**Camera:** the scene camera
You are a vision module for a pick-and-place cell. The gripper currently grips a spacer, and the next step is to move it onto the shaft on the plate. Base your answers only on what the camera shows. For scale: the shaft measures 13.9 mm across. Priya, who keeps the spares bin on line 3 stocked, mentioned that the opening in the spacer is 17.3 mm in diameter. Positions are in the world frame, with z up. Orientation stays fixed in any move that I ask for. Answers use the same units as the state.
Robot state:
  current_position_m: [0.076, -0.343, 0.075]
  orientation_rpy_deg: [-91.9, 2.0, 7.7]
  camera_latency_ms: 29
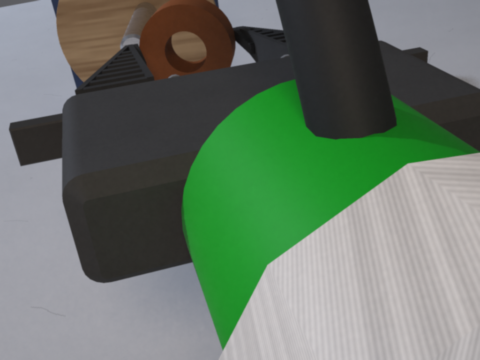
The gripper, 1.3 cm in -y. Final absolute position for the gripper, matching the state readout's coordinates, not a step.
[0.076, -0.356, 0.075]
